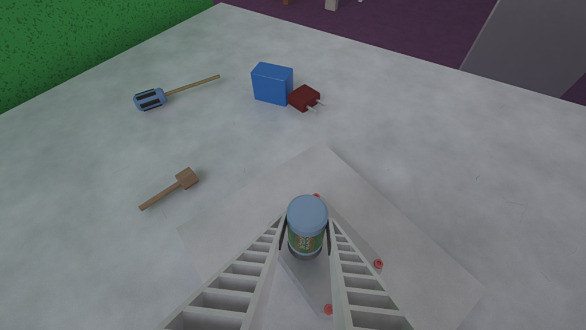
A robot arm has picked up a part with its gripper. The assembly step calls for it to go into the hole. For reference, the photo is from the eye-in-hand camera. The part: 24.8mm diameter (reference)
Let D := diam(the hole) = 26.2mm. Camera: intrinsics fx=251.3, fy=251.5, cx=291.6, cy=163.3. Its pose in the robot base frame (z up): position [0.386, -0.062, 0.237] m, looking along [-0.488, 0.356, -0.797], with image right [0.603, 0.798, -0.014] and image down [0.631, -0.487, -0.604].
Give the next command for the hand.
It's lined up and straight, so slide it straight in.

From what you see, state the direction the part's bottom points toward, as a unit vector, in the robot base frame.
[0.00, 0.00, -1.00]

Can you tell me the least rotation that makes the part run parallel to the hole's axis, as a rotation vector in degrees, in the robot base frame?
[0, 0, 0]

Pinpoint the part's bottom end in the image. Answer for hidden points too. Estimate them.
(305, 239)

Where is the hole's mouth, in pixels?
(305, 242)

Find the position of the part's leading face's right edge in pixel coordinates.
(319, 240)

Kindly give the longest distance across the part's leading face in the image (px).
29 px

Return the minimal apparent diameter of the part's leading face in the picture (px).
28 px

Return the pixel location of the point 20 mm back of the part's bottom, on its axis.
(306, 227)

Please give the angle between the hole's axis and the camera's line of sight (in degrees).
20 degrees

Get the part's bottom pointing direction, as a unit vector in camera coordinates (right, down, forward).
[0.01, 0.61, 0.79]

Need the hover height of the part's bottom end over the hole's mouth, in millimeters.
7.4 mm

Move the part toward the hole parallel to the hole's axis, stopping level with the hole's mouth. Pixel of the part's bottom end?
(305, 242)
